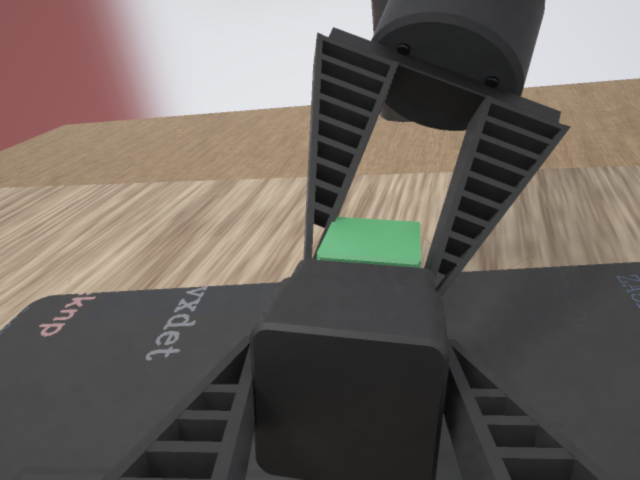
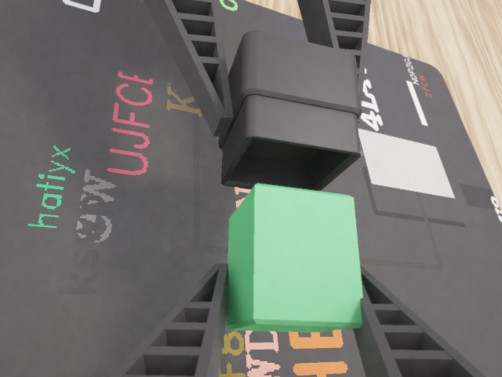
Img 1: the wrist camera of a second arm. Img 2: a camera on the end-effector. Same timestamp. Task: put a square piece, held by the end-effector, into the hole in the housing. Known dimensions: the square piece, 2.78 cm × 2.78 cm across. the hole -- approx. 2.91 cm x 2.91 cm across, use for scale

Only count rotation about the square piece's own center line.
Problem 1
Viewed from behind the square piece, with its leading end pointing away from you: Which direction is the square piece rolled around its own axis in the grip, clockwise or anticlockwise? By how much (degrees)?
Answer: 19° clockwise
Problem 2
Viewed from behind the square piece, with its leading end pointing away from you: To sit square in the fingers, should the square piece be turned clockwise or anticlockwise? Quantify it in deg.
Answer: 19° anticlockwise
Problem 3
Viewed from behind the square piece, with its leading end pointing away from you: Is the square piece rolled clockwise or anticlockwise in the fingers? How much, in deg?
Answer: 19° clockwise
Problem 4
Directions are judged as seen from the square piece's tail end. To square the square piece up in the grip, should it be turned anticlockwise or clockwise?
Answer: anticlockwise
